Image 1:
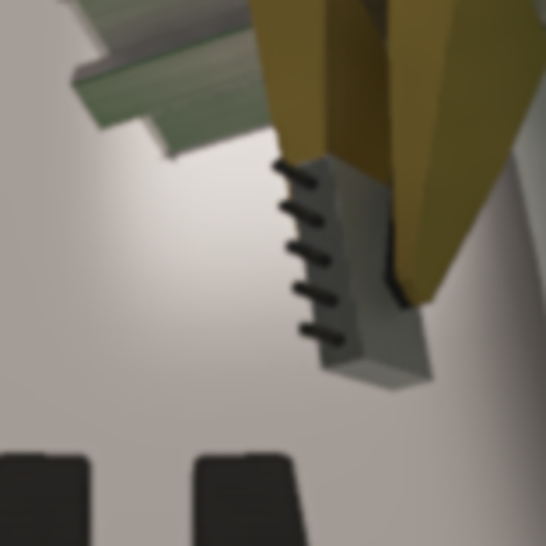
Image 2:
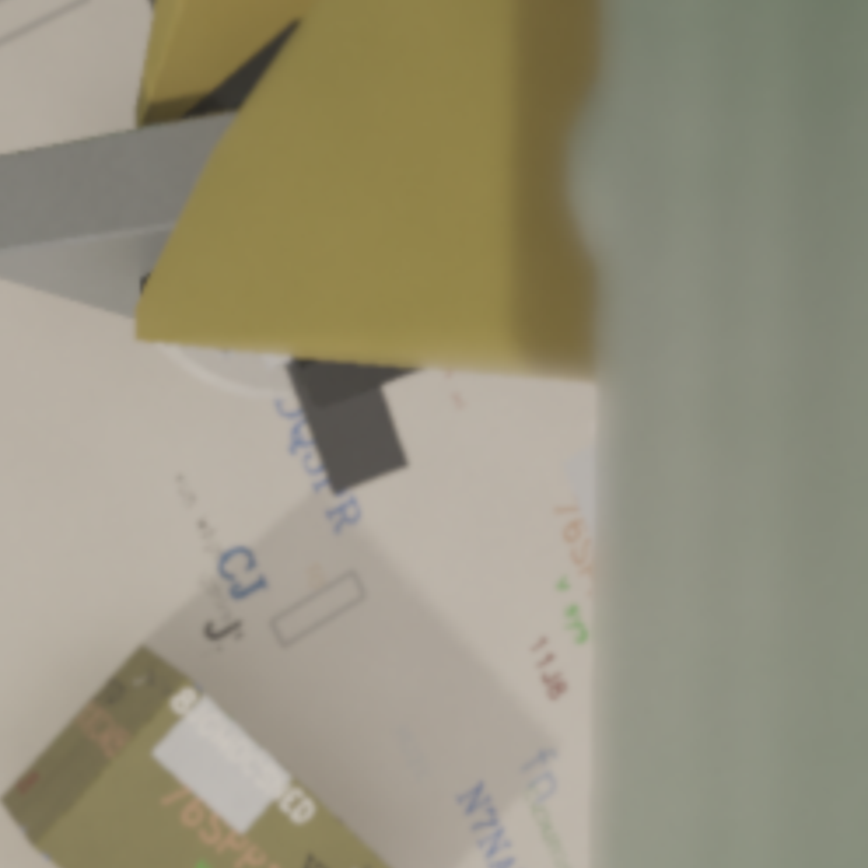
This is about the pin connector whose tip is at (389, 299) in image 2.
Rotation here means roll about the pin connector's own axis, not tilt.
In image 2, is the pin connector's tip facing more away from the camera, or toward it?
Away
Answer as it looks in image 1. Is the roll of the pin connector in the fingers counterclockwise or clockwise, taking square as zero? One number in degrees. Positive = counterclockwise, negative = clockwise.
0
